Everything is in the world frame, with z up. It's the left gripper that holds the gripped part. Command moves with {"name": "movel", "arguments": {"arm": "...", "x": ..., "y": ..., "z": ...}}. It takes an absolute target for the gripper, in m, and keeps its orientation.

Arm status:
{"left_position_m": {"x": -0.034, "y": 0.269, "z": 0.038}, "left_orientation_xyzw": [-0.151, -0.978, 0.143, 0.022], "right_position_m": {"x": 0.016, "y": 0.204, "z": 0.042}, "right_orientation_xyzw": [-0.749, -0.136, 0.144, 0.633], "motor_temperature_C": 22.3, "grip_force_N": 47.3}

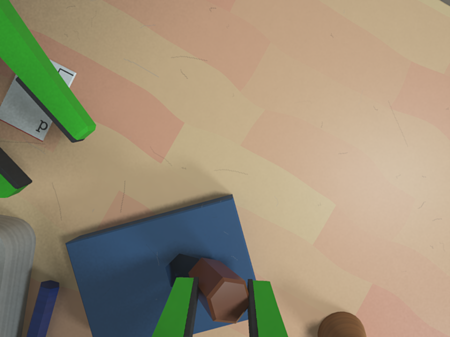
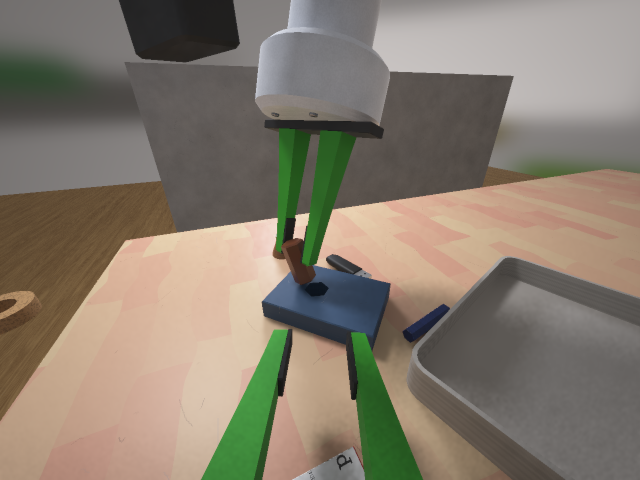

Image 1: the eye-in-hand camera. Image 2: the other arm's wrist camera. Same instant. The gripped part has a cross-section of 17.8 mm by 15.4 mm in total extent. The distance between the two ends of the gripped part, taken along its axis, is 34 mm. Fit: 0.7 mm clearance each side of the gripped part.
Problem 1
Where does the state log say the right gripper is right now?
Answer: {"x": 0.016, "y": 0.204, "z": 0.042}
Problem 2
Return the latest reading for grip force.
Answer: 47.3 N
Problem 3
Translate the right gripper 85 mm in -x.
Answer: {"name": "movel", "arguments": {"arm": "right", "x": -0.069, "y": 0.204, "z": 0.042}}
